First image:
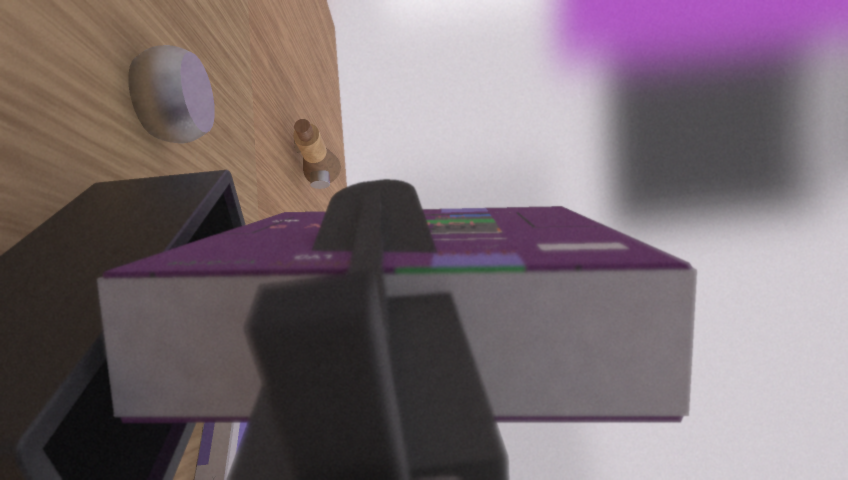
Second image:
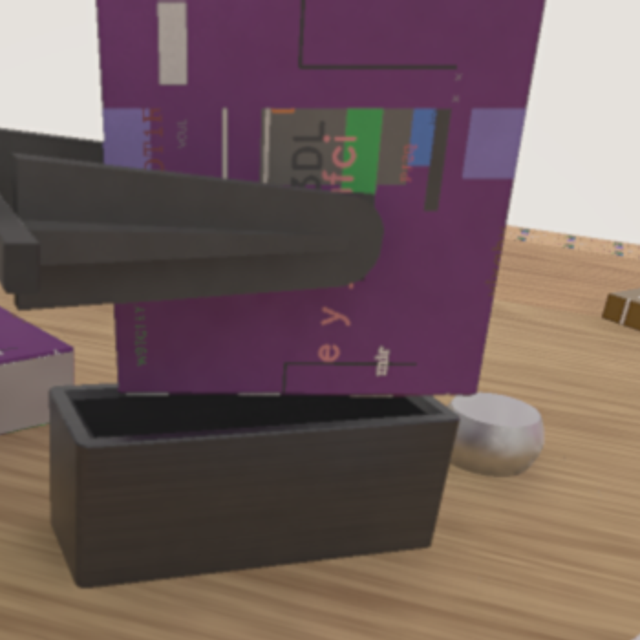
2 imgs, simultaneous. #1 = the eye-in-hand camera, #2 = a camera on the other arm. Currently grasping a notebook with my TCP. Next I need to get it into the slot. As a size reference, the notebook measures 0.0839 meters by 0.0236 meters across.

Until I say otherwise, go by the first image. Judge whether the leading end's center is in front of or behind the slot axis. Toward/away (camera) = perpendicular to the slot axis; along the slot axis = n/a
behind
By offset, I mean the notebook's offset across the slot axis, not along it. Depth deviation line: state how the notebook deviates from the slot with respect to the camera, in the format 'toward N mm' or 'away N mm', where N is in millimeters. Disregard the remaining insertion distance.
away 7 mm
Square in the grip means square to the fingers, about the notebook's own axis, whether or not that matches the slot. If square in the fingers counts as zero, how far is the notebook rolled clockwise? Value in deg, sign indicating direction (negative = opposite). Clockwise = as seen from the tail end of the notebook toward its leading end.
20
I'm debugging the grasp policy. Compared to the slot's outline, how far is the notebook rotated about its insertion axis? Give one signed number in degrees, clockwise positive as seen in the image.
20°
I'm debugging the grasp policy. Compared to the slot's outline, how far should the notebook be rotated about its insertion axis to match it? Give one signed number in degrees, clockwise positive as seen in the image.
-20°
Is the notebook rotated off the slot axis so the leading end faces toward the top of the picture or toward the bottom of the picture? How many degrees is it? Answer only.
5 deg up
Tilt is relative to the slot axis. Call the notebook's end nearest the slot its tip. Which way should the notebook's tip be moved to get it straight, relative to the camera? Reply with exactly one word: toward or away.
toward
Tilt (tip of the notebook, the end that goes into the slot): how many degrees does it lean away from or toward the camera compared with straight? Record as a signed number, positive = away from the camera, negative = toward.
3°
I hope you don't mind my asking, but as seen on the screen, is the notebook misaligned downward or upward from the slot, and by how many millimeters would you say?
Upward, 8 mm
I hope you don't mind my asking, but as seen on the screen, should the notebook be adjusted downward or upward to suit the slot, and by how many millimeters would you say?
Downward, 8 mm
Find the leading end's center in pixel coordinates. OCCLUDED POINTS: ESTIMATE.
[225, 282]
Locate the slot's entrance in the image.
[191, 322]
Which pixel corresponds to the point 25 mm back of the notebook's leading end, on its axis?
[333, 281]
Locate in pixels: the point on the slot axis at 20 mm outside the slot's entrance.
[284, 313]
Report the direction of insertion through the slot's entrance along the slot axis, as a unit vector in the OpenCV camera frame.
[-0.99, 0.10, -0.01]
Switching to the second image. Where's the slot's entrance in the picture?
[256, 402]
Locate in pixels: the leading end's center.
[293, 375]
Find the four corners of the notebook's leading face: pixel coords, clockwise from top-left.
[128, 356], [455, 358], [473, 396], [120, 393]
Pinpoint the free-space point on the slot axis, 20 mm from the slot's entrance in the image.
[265, 321]
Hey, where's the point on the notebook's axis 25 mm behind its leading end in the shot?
[299, 275]
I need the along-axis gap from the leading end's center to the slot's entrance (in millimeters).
5
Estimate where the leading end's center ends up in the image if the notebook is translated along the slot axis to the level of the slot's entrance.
[291, 395]
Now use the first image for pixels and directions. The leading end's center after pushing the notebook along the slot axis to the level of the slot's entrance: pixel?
[202, 284]
